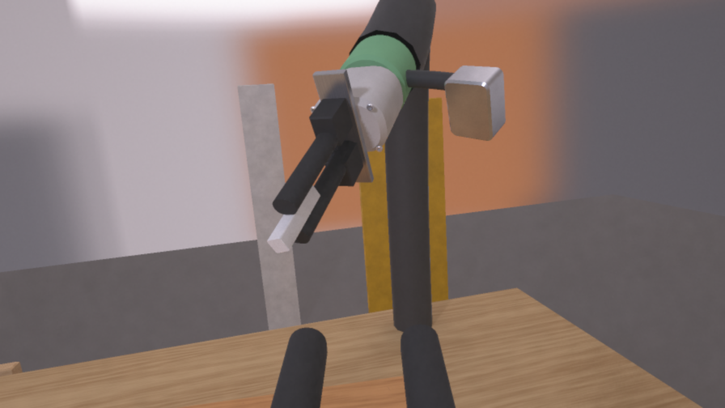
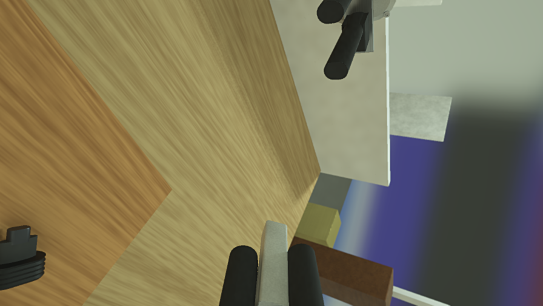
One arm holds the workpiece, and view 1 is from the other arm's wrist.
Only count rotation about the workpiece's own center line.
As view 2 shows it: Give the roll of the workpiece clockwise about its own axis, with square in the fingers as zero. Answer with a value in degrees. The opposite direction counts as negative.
18

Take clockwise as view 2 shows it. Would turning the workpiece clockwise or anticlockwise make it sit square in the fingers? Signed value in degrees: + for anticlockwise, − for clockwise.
18

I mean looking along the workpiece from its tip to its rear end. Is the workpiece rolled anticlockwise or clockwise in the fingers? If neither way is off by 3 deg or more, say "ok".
anticlockwise

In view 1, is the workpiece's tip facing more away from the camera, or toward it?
toward
